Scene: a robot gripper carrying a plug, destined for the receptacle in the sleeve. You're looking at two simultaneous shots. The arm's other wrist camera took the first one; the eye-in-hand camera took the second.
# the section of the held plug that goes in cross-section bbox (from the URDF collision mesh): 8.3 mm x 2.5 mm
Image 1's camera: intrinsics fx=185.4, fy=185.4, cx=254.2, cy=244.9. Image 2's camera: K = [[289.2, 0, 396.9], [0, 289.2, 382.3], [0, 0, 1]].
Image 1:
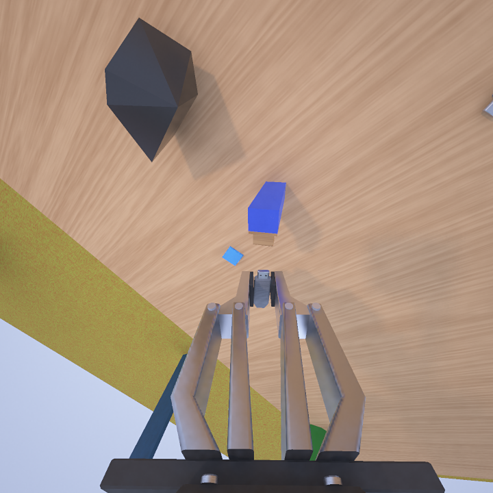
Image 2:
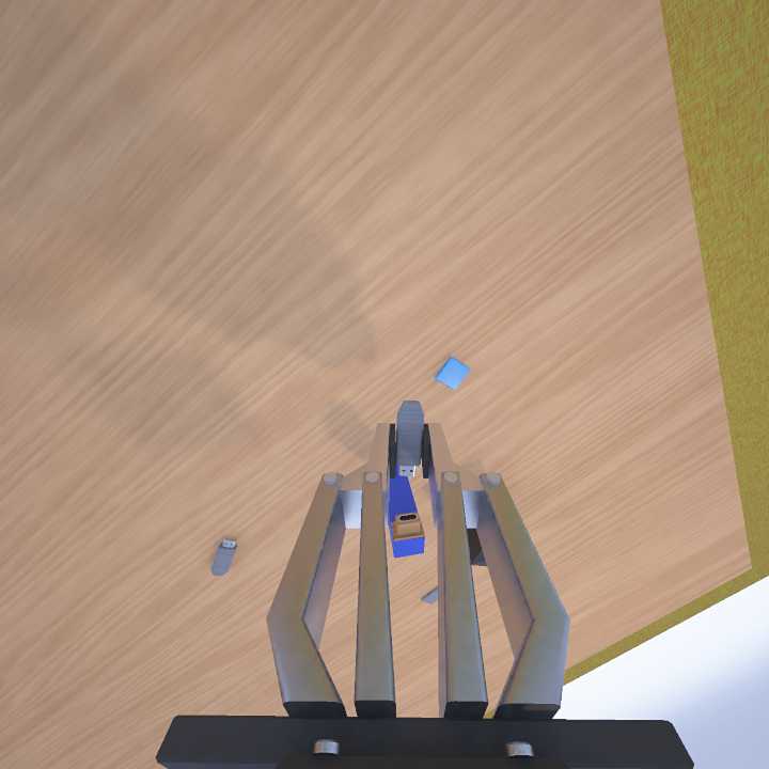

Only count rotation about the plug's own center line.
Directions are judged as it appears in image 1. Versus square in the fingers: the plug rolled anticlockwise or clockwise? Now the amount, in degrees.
Clockwise, 0.2°
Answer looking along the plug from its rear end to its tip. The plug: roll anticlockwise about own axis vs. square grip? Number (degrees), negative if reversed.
0.2
